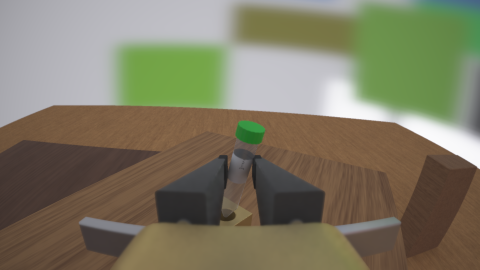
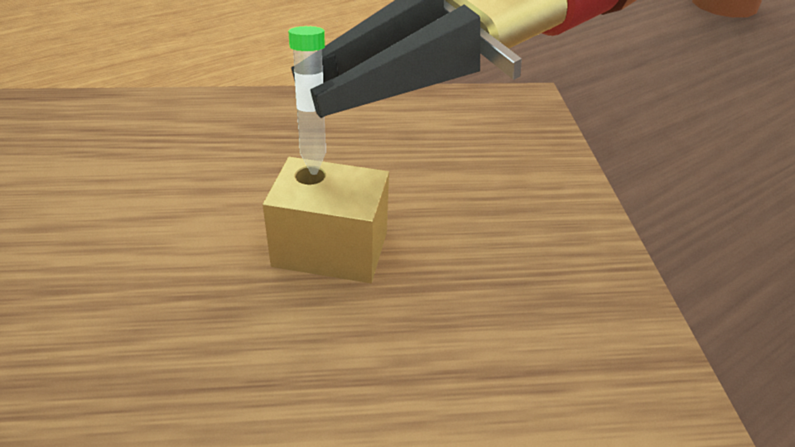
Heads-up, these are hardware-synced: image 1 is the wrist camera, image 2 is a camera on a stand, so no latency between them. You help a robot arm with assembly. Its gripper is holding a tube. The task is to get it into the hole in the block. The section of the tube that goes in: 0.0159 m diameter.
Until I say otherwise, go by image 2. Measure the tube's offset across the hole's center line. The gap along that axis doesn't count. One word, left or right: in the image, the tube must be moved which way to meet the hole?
left
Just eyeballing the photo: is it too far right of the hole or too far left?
It's too far right.
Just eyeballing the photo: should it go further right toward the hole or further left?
It should go further left.
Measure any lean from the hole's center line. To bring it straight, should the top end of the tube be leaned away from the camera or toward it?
Lean it 11 degrees toward the camera.
